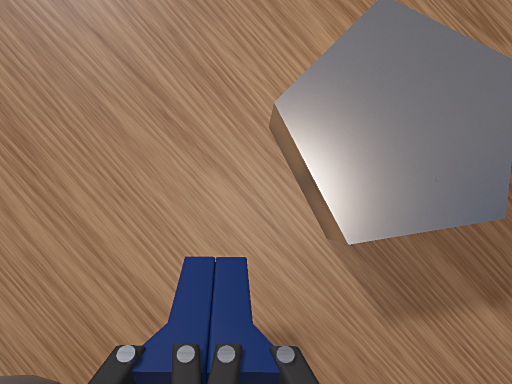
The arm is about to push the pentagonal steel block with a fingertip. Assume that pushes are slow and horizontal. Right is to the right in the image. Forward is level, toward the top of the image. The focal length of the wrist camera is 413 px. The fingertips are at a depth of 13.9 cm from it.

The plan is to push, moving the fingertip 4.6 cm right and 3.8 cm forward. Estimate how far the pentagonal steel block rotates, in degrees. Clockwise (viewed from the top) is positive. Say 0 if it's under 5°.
0

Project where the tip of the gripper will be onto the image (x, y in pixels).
[352, 163]

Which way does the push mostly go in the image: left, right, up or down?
right
